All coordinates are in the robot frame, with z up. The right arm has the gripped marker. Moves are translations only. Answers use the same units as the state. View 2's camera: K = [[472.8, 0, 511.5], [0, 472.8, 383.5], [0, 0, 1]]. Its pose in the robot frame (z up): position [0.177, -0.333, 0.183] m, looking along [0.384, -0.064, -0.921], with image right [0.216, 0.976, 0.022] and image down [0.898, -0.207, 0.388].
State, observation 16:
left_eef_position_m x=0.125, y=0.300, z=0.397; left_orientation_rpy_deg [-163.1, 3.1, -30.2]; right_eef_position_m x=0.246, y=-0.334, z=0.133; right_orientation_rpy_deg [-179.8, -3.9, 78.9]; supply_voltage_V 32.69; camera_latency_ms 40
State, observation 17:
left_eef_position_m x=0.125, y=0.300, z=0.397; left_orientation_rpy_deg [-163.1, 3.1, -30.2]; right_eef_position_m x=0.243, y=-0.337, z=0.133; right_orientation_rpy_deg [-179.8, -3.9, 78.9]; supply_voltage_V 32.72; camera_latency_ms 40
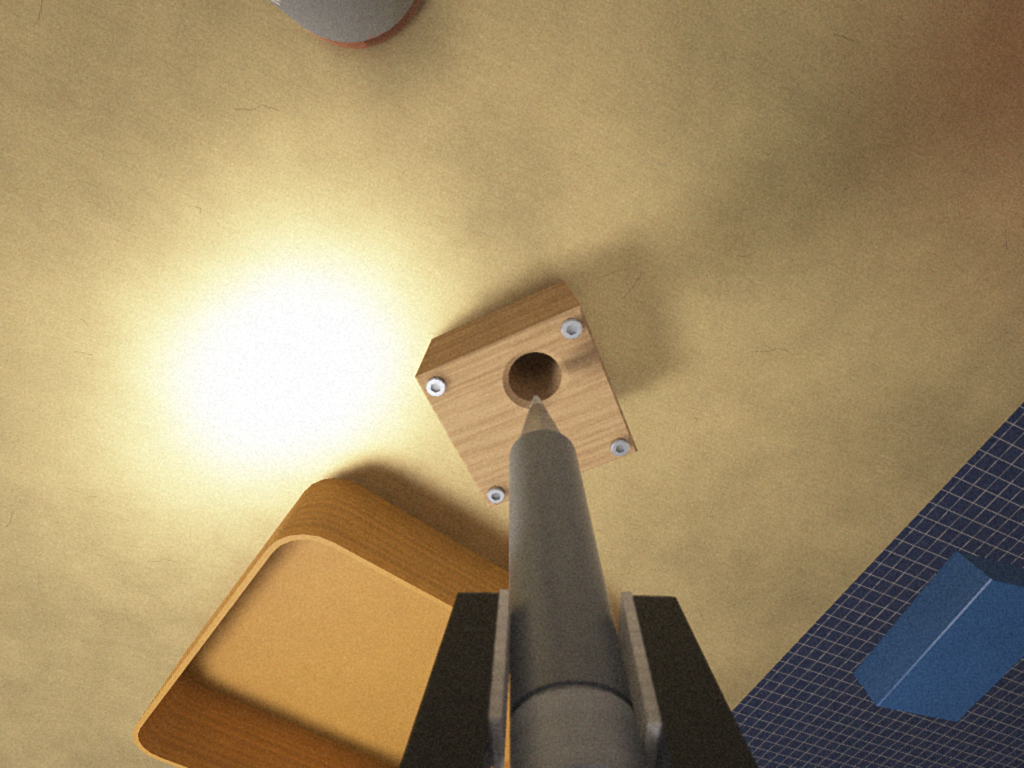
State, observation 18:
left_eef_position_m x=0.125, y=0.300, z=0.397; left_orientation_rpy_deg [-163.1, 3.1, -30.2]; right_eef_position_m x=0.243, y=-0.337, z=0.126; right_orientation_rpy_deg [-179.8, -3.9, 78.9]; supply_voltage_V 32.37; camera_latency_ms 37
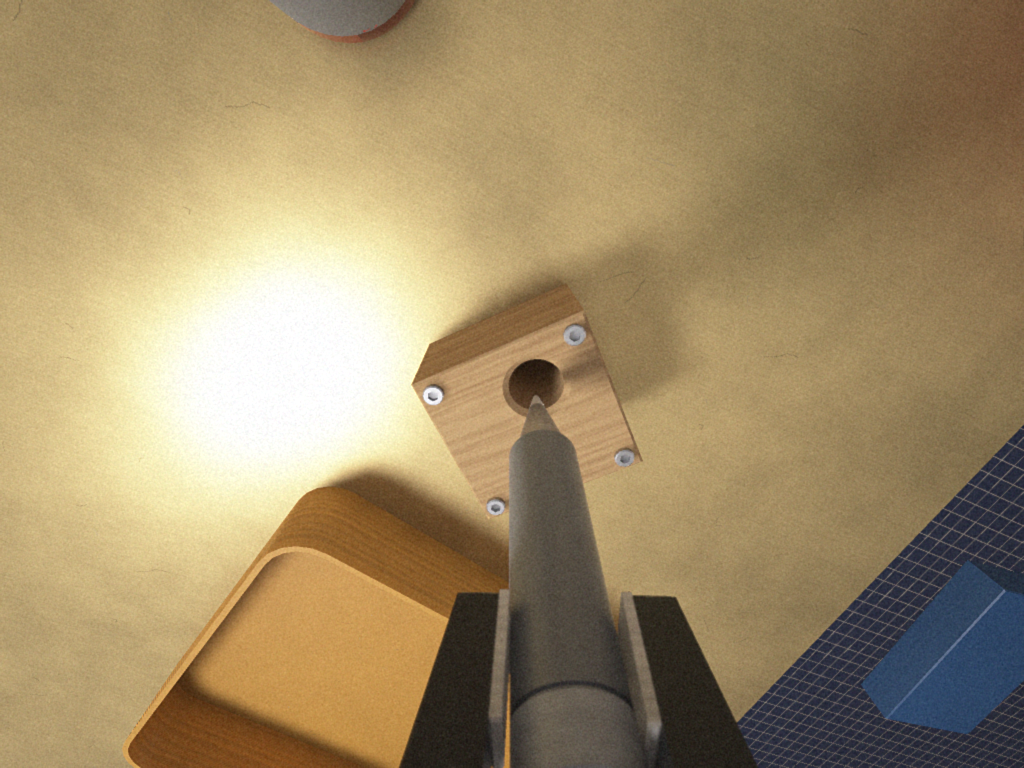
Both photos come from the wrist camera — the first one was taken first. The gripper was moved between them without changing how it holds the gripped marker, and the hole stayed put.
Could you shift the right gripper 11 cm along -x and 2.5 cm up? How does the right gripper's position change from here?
x=-0.110, y=0.000, z=0.025
